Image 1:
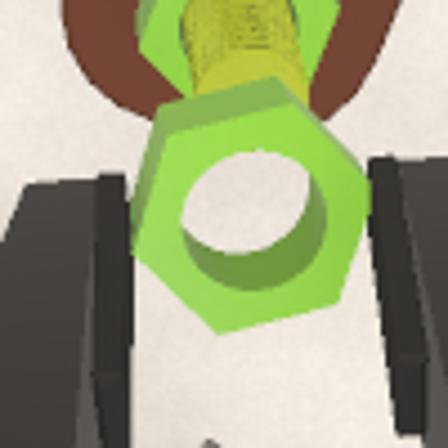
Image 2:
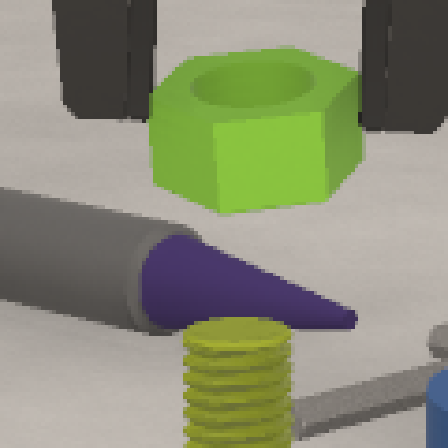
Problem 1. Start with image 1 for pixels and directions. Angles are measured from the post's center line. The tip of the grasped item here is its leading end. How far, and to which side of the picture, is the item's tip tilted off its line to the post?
5° to the left
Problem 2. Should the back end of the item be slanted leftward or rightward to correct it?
It should be slanted leftward.
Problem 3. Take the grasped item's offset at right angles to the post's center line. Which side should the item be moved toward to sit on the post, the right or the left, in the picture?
right
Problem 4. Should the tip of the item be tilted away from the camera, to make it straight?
No
